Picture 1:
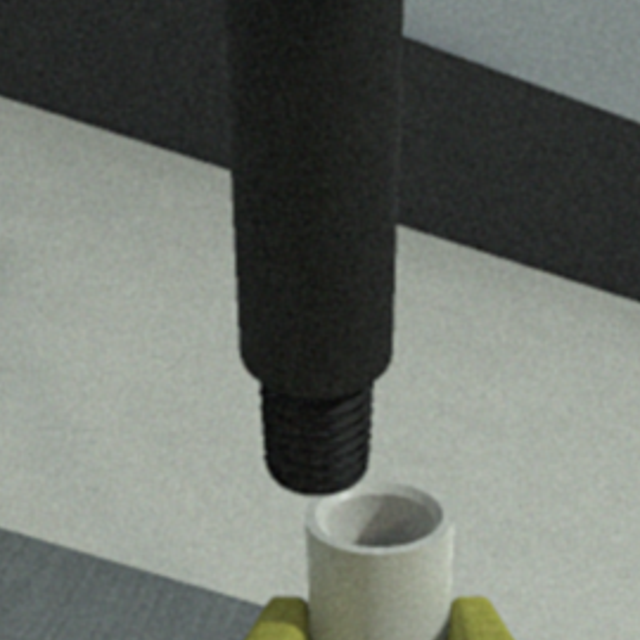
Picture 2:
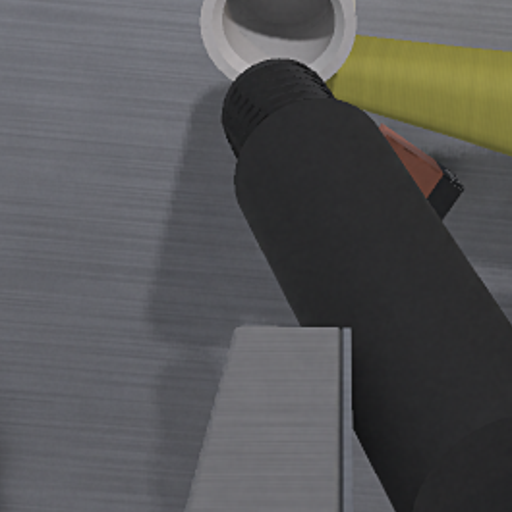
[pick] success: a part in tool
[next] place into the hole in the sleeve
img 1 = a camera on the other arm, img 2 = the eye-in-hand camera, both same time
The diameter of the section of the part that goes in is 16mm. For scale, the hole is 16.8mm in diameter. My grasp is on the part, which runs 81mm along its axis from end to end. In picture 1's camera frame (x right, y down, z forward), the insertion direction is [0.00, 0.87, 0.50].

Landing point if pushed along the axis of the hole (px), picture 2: (277, 81)
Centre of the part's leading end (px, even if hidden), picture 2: (274, 107)
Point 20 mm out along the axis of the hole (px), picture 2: (270, 81)
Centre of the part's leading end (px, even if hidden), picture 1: (317, 461)
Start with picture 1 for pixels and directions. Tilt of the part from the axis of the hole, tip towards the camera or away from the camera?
Away
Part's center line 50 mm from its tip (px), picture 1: (314, 129)
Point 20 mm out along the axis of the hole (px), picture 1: (379, 392)
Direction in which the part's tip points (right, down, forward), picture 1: [-0.04, 0.69, 0.72]
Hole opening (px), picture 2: (278, 24)
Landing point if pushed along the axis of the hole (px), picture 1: (319, 513)
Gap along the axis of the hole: 9 mm
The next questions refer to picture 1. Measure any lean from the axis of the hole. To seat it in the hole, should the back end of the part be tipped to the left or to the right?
left
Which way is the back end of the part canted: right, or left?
It's canted right.
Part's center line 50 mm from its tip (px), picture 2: (386, 296)
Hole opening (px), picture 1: (379, 512)
